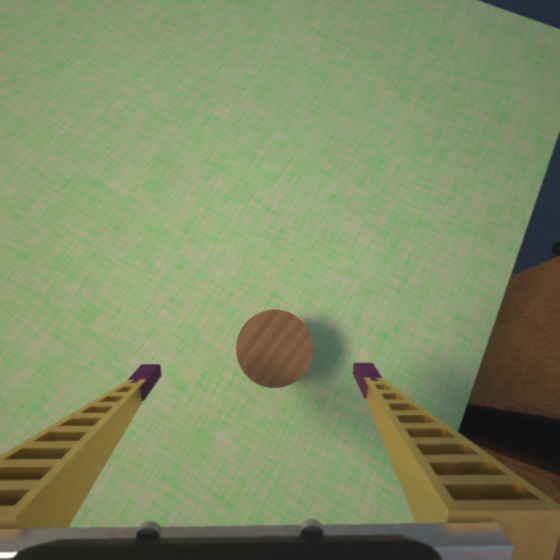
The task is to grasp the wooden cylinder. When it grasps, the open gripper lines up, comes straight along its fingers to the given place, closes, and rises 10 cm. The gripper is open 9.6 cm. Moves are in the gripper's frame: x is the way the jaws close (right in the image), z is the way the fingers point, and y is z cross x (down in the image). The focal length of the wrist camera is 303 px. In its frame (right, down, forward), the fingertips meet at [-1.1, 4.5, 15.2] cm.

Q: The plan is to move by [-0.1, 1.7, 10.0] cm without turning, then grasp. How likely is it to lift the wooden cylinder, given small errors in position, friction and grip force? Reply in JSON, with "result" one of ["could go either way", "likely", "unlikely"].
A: {"result": "likely"}
